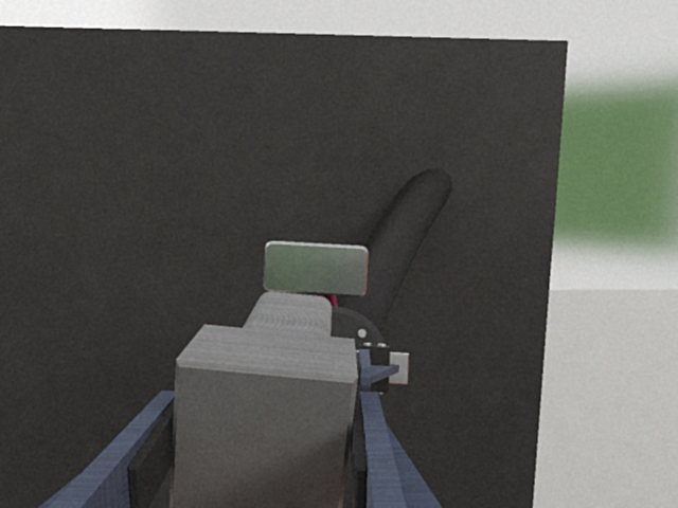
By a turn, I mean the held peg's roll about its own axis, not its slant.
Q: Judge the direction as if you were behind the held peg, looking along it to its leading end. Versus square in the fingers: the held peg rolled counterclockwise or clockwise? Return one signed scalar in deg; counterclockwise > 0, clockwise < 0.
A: -5

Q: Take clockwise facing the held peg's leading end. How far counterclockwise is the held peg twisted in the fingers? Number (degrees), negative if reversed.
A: +5

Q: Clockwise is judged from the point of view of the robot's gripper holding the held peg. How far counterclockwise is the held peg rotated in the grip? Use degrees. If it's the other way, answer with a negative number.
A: -5

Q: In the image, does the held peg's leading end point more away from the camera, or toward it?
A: Away
